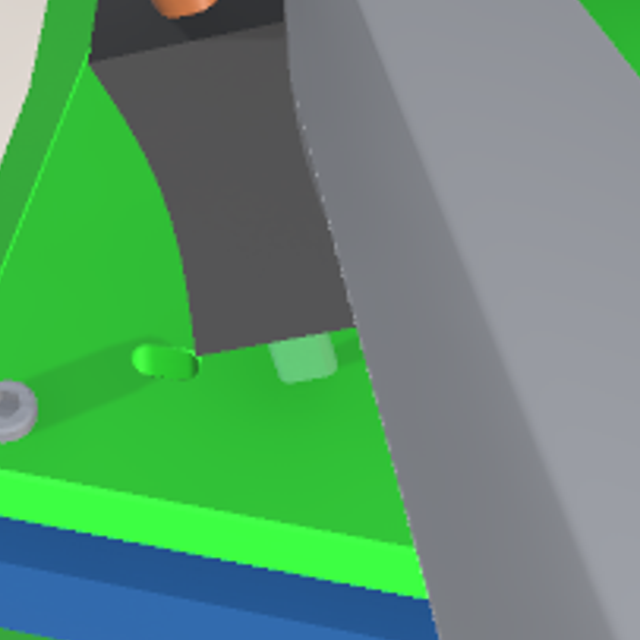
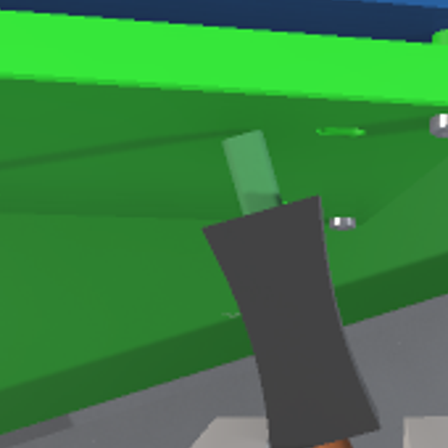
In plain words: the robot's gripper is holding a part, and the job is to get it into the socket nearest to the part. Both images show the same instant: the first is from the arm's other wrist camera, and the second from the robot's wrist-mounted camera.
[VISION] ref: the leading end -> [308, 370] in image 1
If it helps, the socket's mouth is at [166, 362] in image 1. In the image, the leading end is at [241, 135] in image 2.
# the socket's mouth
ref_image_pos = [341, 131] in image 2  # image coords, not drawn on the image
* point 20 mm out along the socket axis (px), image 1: [161, 210]
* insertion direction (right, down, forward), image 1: [0.00, 0.78, 0.62]
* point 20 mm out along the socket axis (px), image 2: [342, 292]
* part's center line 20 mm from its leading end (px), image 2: [286, 293]
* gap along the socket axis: 0.8 mm
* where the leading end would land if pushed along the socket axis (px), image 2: [241, 128]
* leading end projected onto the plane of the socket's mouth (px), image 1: [308, 376]
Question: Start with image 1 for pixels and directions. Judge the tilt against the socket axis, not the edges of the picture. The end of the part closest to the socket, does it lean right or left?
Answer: It leans right.
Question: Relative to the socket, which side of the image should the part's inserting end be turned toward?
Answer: Left
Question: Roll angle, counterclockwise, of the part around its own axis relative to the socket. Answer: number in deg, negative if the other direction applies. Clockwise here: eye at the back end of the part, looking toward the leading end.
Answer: +12
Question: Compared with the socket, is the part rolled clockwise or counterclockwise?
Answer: counterclockwise
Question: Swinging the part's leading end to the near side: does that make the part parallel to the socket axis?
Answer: no
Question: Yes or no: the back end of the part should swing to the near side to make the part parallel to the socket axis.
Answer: yes
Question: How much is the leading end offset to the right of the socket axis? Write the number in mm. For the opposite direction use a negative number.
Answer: +12.5
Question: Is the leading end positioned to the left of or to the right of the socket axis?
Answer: right
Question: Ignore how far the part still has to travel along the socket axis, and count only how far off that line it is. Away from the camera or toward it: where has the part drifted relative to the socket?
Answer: Toward it
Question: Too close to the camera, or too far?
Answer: Too close.
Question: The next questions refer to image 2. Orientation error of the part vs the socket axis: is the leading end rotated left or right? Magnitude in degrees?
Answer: 15° left
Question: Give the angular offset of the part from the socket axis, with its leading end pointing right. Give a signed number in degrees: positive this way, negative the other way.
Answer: -15
